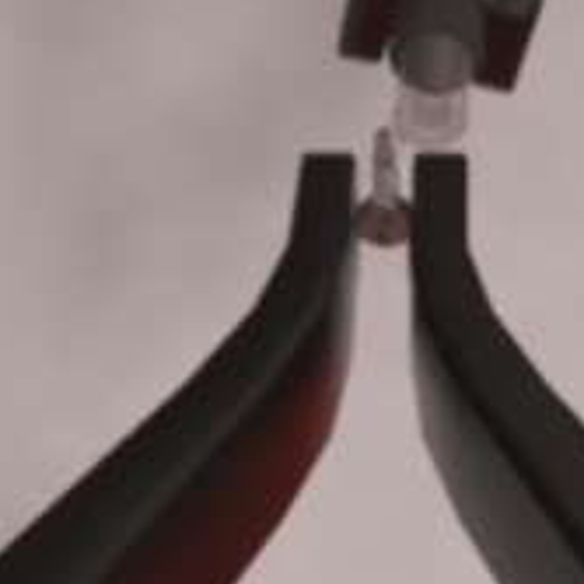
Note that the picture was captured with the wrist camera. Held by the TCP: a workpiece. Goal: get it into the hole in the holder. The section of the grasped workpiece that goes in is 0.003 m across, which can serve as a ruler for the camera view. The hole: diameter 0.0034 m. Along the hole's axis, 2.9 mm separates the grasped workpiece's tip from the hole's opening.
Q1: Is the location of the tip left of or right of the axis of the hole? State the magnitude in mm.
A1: 4.3 mm left
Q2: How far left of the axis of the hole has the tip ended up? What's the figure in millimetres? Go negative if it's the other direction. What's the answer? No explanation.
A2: 4.3
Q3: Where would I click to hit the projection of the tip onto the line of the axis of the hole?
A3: (428, 136)
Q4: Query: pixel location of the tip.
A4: (387, 136)
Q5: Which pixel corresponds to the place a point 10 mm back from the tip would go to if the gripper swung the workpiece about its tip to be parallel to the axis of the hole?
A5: (380, 196)
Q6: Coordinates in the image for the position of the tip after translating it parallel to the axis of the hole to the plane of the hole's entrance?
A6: (389, 120)
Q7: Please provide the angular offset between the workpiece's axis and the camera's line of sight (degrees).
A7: 34
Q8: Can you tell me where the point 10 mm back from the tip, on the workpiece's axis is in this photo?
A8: (386, 192)
